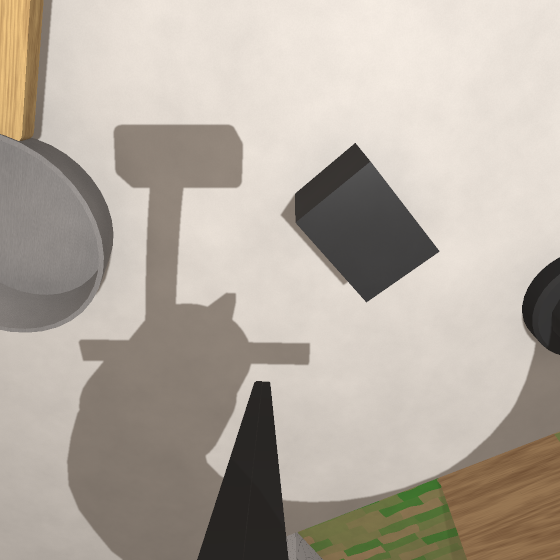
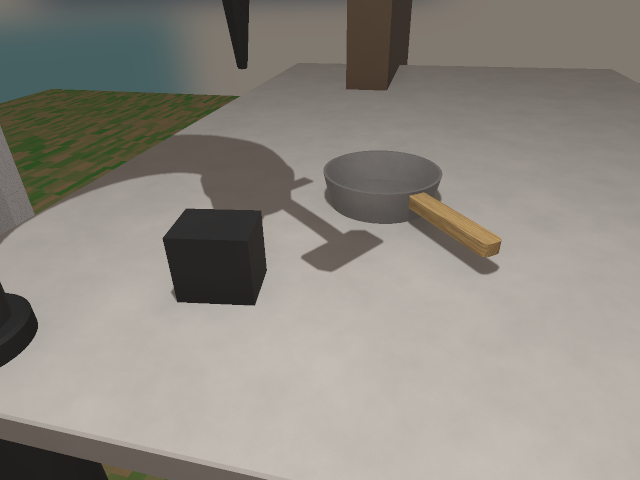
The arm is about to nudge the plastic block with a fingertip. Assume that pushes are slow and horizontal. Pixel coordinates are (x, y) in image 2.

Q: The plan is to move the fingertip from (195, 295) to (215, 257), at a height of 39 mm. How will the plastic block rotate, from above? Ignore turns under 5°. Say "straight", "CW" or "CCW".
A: straight
